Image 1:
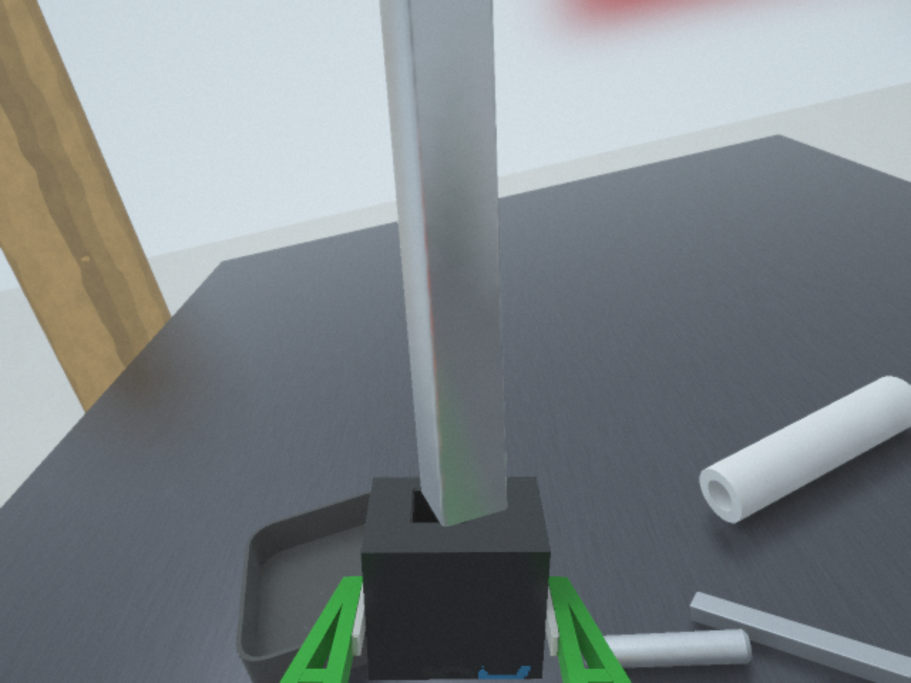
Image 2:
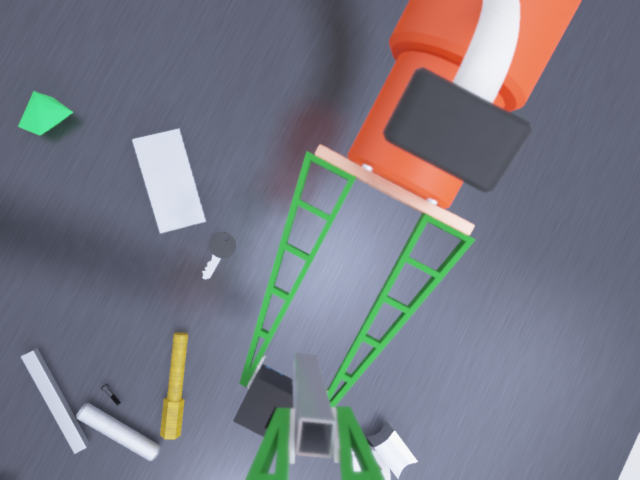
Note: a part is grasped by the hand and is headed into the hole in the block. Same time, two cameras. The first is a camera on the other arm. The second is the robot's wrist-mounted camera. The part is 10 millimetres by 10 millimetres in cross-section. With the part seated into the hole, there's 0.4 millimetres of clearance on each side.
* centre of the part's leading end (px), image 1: (463, 498)
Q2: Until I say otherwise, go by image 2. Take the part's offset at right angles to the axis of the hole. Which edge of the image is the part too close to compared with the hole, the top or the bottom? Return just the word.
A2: top
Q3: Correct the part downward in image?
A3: Yes
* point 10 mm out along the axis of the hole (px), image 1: (439, 463)
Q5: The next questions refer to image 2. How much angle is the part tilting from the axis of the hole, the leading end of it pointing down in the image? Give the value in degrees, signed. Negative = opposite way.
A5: -1
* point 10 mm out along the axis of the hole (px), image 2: (278, 429)
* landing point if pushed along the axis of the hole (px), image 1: (462, 639)
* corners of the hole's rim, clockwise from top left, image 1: (414, 489), (465, 489), (466, 521), (412, 521)
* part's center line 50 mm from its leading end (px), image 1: (442, 148)
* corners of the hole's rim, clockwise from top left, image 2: (275, 407), (294, 417), (284, 437), (265, 427)
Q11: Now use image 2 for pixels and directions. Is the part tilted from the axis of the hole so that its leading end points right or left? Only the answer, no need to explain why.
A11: left
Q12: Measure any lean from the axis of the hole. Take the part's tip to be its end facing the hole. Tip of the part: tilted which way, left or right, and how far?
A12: 3° to the left
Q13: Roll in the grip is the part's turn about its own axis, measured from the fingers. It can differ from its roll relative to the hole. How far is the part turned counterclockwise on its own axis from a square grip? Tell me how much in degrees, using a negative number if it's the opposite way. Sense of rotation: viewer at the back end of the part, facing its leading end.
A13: -8
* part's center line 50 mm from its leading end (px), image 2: (309, 397)
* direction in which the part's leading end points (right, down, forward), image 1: [0.05, 0.91, 0.40]
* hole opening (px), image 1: (439, 504)
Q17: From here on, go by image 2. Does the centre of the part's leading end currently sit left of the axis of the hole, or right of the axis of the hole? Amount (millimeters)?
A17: right, 12.5 mm
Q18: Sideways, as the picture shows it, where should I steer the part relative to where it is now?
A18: Further left
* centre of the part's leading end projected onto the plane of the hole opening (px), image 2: (305, 354)
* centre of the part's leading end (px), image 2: (304, 365)
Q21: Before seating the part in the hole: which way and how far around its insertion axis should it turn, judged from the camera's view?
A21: clockwise 21°
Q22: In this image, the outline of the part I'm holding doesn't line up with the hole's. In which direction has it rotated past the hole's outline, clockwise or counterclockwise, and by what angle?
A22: Counterclockwise, 21°.
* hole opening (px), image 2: (279, 422)
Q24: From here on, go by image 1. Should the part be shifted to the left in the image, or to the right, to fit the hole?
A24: It should be shifted to the left.
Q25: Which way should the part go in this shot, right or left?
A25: It should go left.
